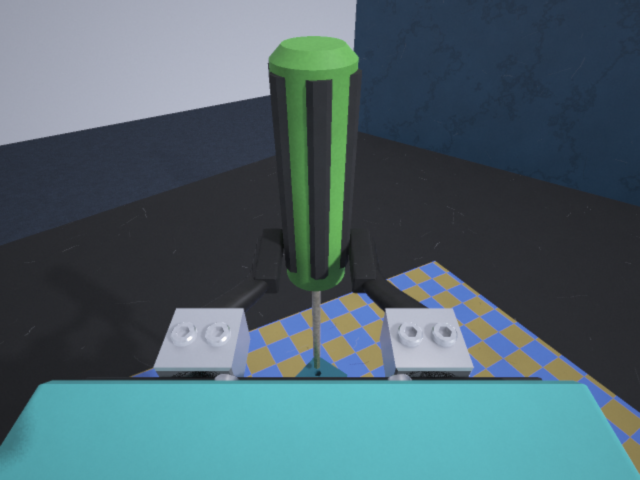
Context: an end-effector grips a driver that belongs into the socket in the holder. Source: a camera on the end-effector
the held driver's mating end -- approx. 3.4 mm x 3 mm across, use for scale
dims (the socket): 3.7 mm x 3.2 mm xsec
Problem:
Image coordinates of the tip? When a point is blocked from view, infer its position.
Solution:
(316, 366)
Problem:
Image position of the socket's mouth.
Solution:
(317, 373)
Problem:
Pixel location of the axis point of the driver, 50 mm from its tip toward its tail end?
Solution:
(316, 300)
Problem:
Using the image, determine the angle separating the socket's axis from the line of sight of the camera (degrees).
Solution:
36°
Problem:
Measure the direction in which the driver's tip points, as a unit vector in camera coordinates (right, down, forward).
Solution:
[0.00, 0.76, 0.65]
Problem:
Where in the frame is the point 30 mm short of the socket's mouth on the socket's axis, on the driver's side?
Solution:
(318, 331)
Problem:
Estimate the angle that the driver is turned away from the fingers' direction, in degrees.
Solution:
90°
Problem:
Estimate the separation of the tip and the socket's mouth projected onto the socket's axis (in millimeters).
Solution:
3.6 mm
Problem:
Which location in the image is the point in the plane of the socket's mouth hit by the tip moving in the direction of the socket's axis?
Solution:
(316, 370)
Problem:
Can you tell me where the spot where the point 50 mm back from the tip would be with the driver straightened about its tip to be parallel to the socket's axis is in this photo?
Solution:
(317, 289)
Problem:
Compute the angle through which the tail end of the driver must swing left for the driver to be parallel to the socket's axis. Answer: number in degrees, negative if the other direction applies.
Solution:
-1
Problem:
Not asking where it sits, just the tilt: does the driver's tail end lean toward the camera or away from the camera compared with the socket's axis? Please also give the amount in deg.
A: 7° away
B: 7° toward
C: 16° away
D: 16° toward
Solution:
B
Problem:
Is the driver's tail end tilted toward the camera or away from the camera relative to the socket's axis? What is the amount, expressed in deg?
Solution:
Toward, 7°
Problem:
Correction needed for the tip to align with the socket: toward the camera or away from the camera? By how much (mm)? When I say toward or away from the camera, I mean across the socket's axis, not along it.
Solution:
Toward, 1.4 mm
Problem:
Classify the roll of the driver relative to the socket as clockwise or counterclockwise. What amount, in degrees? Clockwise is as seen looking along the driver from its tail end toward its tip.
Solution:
Unclear from this view: somewhere between 34° clockwise and 5° counterclockwise. A closer look or another angle would help.
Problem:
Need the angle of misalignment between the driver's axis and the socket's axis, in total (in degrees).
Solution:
7°
